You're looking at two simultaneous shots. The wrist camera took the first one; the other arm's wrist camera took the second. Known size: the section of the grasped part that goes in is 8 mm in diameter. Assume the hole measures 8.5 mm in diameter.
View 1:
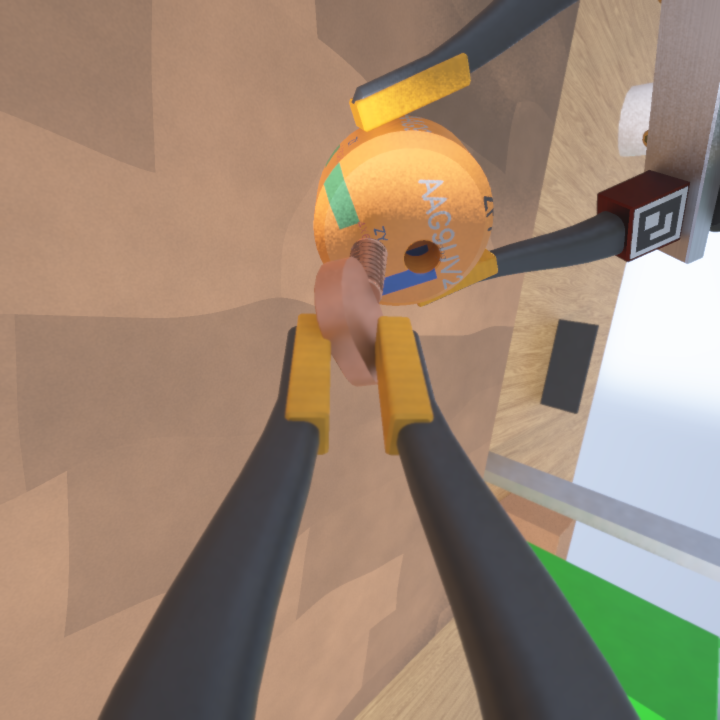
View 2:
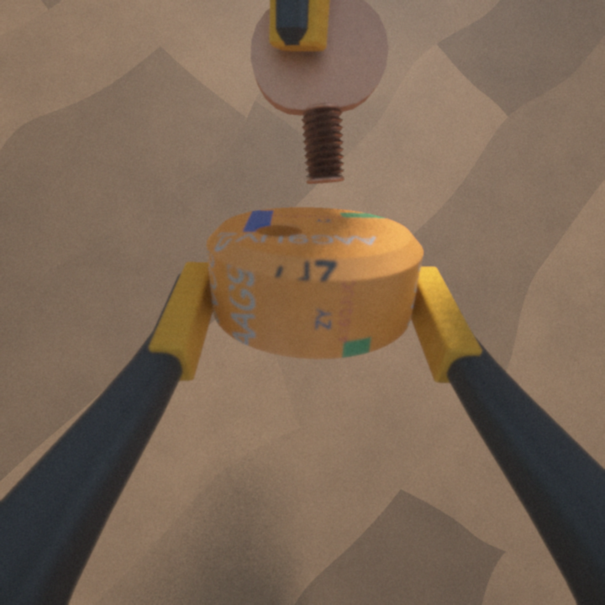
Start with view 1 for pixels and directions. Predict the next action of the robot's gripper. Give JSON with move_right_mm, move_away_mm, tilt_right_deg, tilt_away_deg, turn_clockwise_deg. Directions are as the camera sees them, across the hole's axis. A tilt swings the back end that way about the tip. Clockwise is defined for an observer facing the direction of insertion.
{"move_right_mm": 11.1, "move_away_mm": 7.8, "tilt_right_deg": 11, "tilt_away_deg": -7, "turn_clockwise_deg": 0}
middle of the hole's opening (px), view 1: x=422, y=258
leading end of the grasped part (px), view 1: x=369, y=253
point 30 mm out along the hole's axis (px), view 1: x=446, y=338
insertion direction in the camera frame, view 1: [-0.03, -0.67, 0.75]
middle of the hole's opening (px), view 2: x=279, y=229
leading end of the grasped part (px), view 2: x=325, y=182
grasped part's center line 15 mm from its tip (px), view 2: x=320, y=98
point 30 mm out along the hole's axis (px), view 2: x=278, y=21
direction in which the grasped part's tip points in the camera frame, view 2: [0.07, 0.96, 0.28]
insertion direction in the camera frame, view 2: [-0.03, 0.89, 0.46]
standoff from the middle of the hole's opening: 7.0 mm
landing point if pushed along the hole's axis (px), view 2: x=323, y=217
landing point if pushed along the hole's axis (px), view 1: x=367, y=238

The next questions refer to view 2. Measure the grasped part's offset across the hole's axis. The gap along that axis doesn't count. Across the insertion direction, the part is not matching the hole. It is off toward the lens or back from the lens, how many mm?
Back from the lens, 10.6 mm.

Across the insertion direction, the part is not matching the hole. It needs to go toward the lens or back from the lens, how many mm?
Toward the lens, 10.6 mm.
